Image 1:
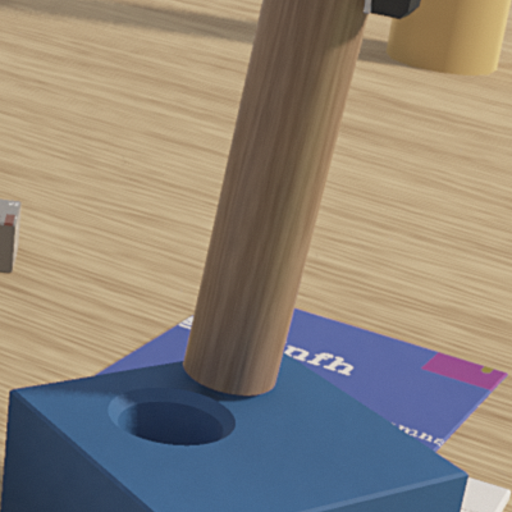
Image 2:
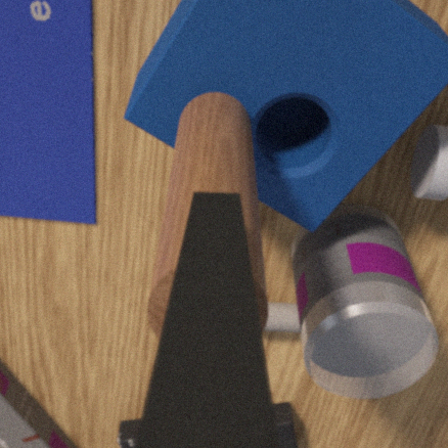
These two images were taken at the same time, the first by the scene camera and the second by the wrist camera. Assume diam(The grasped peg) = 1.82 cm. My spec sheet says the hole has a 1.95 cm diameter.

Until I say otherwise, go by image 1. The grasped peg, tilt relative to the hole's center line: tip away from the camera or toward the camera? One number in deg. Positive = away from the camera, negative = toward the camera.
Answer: +2
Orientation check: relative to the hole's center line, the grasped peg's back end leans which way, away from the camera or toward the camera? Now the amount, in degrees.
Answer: Toward, 2 degrees
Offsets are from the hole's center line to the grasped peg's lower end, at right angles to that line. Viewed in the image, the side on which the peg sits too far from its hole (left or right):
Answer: Right
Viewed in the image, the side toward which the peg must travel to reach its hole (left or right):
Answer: Left
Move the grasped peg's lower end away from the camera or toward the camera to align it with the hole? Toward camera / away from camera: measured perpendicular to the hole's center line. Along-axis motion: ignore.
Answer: Toward
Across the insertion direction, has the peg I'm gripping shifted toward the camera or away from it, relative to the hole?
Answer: It has shifted away from the camera.
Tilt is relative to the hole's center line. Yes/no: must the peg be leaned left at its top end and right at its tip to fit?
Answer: yes
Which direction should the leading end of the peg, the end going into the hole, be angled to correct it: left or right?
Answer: right
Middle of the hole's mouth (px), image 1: (172, 415)
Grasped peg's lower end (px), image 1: (229, 371)
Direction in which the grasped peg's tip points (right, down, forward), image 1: [-0.20, 0.86, 0.48]
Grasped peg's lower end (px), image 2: (214, 128)
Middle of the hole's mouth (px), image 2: (294, 137)
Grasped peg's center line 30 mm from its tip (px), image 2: (213, 176)
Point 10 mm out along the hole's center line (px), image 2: (297, 154)
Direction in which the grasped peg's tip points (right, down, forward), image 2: [0.02, -0.56, 0.83]
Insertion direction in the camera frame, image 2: [0.03, -0.63, 0.78]
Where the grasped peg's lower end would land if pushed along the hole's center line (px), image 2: (214, 125)
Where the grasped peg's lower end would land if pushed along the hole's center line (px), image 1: (228, 381)
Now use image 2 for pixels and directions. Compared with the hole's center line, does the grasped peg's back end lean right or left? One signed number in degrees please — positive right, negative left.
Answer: +1
